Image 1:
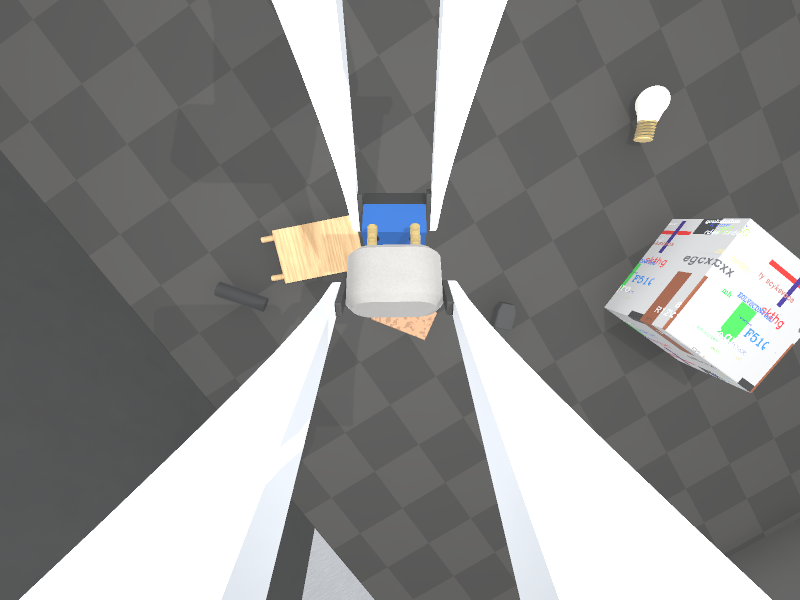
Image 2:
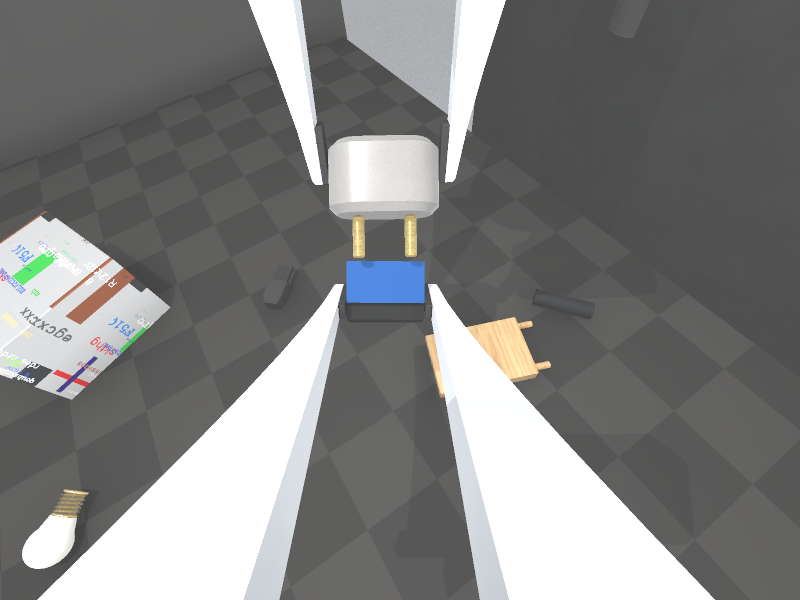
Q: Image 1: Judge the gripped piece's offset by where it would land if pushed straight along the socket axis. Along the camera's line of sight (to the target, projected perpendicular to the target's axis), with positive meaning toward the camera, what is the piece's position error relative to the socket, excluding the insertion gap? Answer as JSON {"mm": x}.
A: {"mm": 12.8}
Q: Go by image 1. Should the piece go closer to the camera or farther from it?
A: Farther
